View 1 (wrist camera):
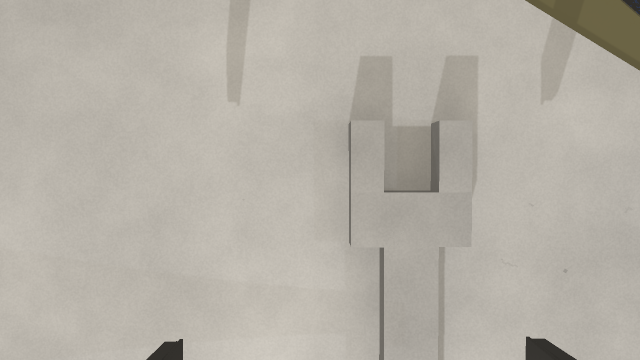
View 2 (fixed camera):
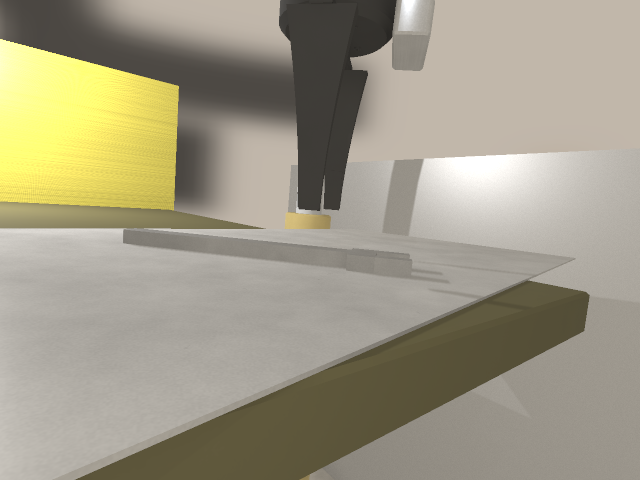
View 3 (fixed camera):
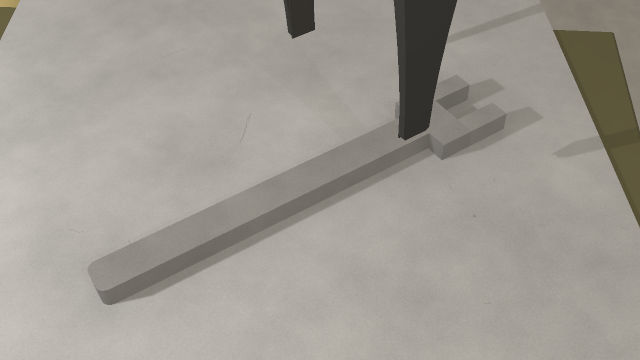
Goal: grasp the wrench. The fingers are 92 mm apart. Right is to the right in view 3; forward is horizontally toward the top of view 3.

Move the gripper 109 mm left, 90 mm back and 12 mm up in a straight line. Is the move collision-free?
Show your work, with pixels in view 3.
Path of the gripper's tip: [352, 79] to [83, 206]
Height above the table: 37 mm to 49 mm
Nothing is in the way.
Answer: Yes
